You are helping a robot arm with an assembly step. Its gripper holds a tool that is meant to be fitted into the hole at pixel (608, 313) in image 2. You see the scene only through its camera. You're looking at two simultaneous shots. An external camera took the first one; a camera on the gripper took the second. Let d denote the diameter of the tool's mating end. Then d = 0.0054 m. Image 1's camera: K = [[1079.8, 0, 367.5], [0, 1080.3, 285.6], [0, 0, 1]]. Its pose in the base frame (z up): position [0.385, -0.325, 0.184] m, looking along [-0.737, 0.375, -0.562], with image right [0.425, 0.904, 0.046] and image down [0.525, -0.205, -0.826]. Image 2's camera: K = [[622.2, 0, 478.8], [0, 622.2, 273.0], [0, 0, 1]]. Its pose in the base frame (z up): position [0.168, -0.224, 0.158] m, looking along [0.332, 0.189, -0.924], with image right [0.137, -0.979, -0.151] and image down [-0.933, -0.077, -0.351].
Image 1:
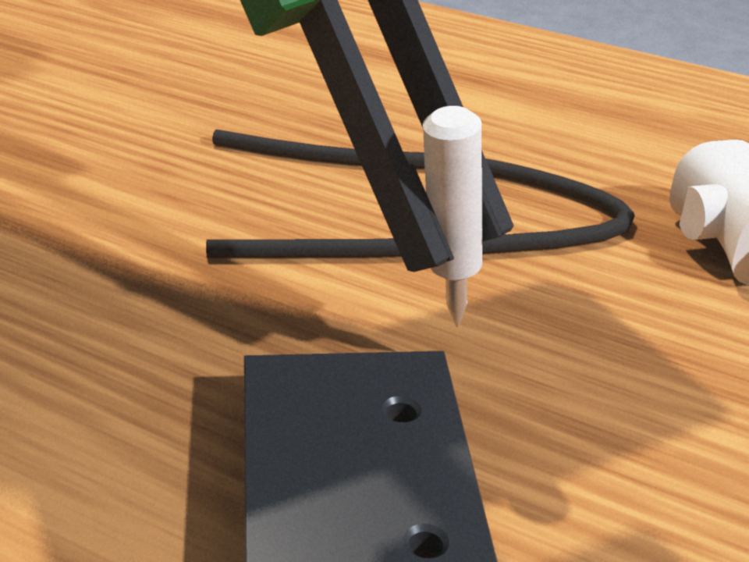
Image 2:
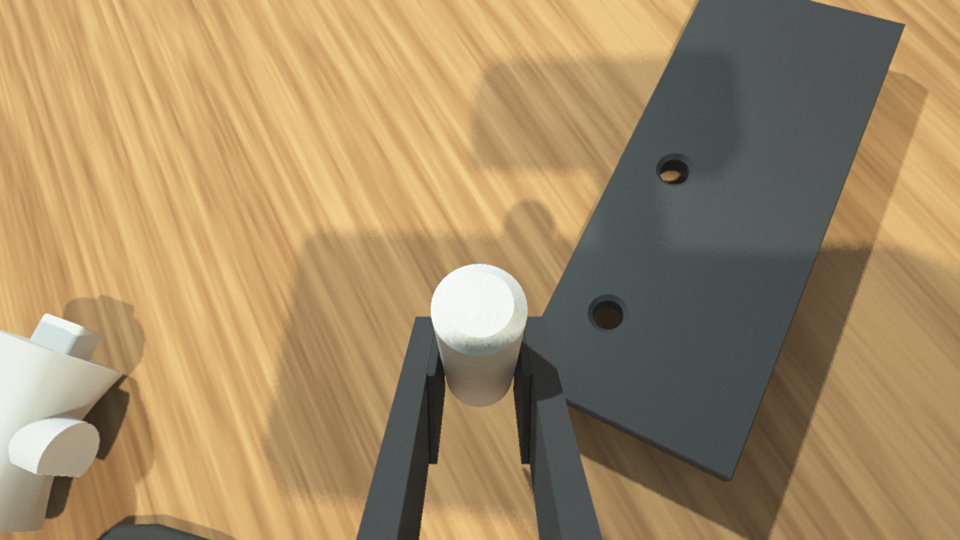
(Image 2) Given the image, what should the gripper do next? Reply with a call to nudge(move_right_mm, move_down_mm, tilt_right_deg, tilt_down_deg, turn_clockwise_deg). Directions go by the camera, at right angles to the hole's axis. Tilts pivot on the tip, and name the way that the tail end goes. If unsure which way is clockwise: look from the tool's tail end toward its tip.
nudge(30.6, -18.5, -9, 1, 0)
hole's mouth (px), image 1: x=401, y=409
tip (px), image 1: x=457, y=326
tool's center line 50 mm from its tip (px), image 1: x=453, y=168
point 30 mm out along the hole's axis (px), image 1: x=410, y=307
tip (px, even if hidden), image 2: x=479, y=394
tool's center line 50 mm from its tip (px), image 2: x=479, y=333
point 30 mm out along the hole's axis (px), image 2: x=614, y=268
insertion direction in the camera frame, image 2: [0.15, 0.35, 0.92]
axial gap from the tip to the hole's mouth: 1.7 mm
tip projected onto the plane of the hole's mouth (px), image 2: x=480, y=395
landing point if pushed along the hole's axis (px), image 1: x=456, y=331
